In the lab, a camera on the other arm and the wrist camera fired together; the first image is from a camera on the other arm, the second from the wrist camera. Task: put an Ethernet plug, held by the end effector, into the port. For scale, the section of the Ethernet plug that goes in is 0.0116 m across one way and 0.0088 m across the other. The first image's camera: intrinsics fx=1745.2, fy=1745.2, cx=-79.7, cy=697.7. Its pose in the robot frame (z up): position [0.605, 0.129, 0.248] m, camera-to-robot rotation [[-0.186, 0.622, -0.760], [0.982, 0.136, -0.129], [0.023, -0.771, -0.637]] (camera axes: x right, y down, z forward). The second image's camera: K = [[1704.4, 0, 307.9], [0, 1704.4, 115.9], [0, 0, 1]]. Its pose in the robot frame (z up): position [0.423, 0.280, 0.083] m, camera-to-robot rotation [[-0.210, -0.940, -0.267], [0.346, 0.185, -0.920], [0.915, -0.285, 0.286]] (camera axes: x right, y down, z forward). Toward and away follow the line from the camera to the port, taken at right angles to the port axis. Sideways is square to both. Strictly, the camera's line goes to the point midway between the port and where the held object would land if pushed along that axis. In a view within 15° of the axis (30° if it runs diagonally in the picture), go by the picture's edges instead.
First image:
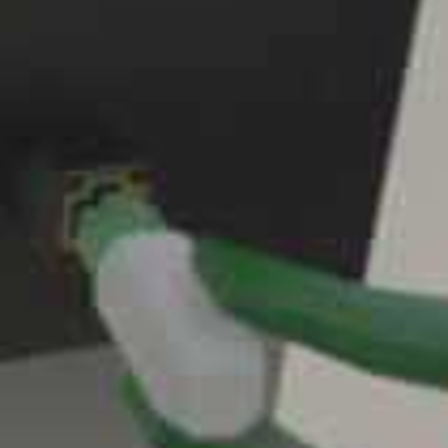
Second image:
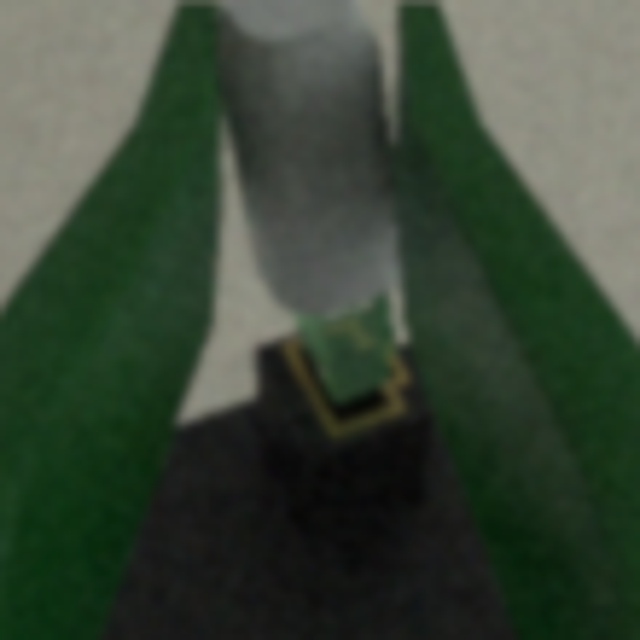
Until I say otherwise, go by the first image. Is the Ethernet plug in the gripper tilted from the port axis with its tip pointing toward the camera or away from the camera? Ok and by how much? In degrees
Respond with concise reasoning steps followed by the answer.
Tip at (113, 225)
30 mm back along its center line: (177, 328)
If it were straight, that would be at (203, 311)
The difference has a component of 6.2 px toward the camera
At about 5.35 px/mm, that's 6.2 / 5.35 = 1.2 mm
Its tail end leans asin(1.2 / 30) = 2° that way, so its tip points away from the camera
Answer: away, 2°

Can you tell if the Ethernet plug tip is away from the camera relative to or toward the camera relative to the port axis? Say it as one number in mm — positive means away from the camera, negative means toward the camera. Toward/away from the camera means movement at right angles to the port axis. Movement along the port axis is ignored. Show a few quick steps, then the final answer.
The first image: tip at (113, 225), port at (103, 216)
The second image: tip at (343, 357), port at (342, 376)
Let g be the gap along the axis, d the offset away from the first image's camera, and s the offset downward in the first image
s ≈ 0.0 mm
In the first image it looks 2.0 mm out along the axis: 0.58 g + 0.81 d = 2.0
In the second image it looks 2.1 mm out along the axis: 0.59 g - 0.76 d + 0.25 s = 2.1
Solving: g = 3.5 mm, d = 0.0 mm
Answer: 0.0

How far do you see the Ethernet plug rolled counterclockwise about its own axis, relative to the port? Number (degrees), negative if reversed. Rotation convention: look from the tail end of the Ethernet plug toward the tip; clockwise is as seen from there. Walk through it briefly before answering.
Across its tip, its midline runs from (77, 227) to (148, 224)
Matched to the port, that would run from (77, 228) to (148, 223)
So it's rolled about 2° clockwise
Answer: -2

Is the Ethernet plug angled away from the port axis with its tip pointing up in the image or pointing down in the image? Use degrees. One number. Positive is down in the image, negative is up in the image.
-8
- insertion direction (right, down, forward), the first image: [-0.35, -0.60, 0.72]
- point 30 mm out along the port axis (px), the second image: (347, 195)
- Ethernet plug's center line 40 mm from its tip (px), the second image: (299, 77)
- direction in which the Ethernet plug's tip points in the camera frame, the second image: [0.12, 0.76, 0.64]
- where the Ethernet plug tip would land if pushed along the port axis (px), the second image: (342, 376)
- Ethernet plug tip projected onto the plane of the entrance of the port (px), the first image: (103, 216)

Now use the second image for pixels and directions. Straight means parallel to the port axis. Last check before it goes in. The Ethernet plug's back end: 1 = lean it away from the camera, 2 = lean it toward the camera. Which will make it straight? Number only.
2
